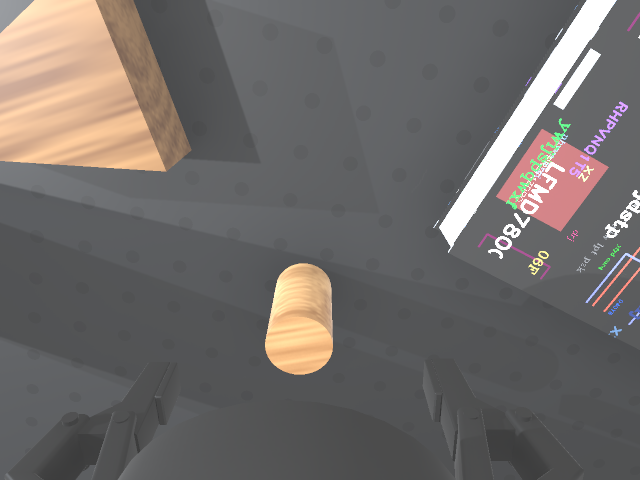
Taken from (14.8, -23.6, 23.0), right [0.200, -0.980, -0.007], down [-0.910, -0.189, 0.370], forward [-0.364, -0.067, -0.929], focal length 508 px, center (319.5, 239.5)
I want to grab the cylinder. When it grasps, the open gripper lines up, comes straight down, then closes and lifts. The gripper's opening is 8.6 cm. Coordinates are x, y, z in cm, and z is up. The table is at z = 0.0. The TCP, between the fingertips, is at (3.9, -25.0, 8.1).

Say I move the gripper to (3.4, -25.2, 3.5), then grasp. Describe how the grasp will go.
It's held firmly, and lifts cleanly.
